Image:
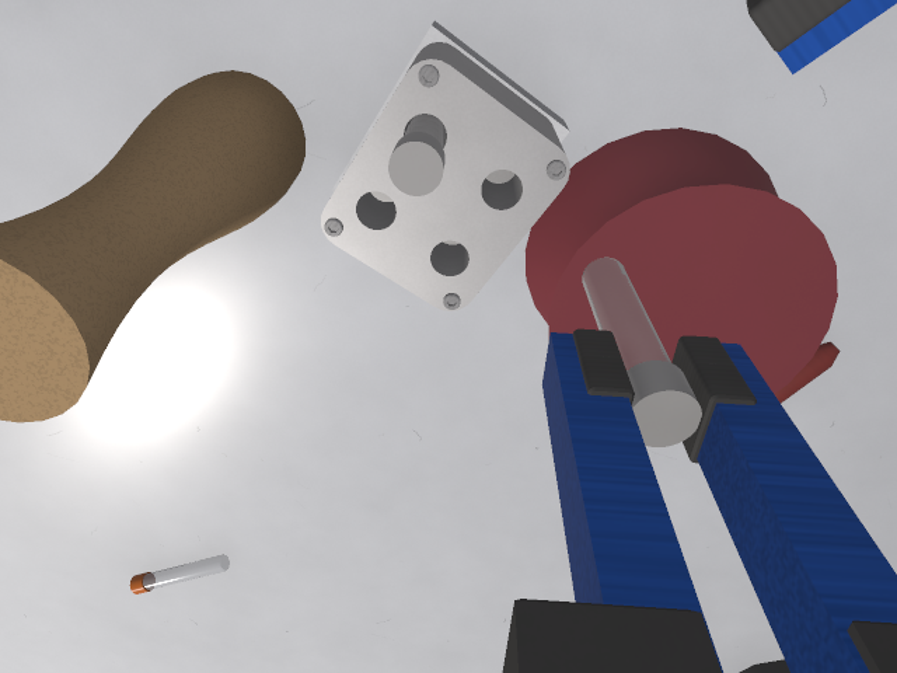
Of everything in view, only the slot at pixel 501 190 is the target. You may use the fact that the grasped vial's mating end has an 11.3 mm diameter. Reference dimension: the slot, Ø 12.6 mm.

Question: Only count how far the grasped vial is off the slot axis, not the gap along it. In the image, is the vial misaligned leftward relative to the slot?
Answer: No

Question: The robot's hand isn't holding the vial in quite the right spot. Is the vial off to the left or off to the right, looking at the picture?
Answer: It's off to the right.

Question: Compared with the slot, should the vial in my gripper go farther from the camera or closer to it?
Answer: It should go closer to the camera.

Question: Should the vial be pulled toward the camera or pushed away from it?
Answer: pulled

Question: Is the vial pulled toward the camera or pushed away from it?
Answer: pushed
